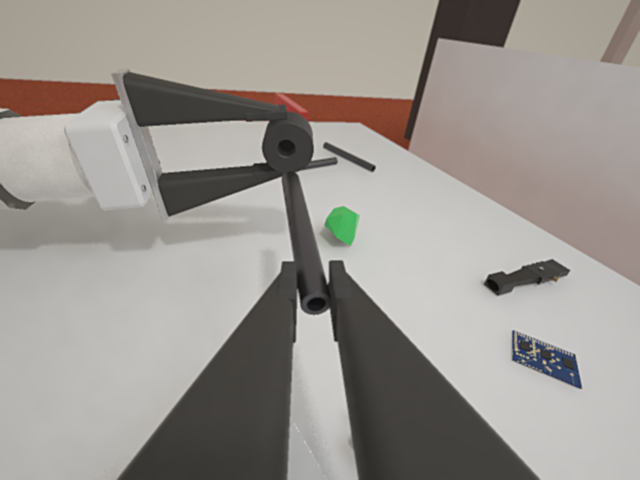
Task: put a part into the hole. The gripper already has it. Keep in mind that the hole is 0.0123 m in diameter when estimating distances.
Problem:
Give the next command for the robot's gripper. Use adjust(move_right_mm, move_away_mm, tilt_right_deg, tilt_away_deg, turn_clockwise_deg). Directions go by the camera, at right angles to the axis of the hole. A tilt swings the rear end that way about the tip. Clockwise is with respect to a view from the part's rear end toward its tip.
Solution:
adjust(-4.5, -8.9, -6, 3, 0)
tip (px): (290, 180)
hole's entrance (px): (286, 148)
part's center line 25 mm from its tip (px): (294, 197)
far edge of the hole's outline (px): (285, 157)
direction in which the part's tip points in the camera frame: [-0.15, -0.54, 0.83]
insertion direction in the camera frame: [-0.04, -0.58, 0.81]
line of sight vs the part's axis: 23°
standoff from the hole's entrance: 30.3 mm
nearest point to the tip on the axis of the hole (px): (284, 166)
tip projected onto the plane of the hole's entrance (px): (291, 161)
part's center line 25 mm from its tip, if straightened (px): (289, 199)
